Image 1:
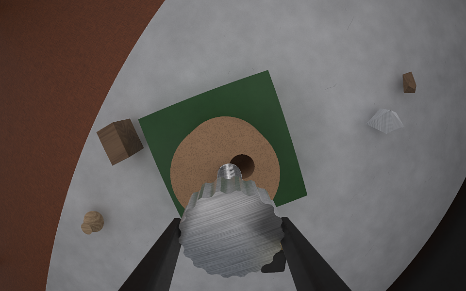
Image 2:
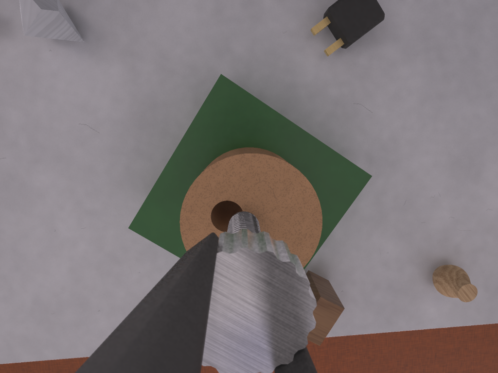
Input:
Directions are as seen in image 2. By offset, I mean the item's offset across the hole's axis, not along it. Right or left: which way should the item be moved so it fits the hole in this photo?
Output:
left

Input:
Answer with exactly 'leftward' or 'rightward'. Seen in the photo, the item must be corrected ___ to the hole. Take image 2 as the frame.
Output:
leftward

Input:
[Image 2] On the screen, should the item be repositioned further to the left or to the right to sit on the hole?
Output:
It should be repositioned further to the left.

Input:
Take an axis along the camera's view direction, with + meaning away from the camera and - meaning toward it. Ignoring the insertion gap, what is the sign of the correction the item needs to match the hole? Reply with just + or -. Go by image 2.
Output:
-

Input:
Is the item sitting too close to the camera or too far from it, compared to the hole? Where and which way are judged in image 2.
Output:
Too far

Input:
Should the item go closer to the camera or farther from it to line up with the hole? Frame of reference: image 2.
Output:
Closer
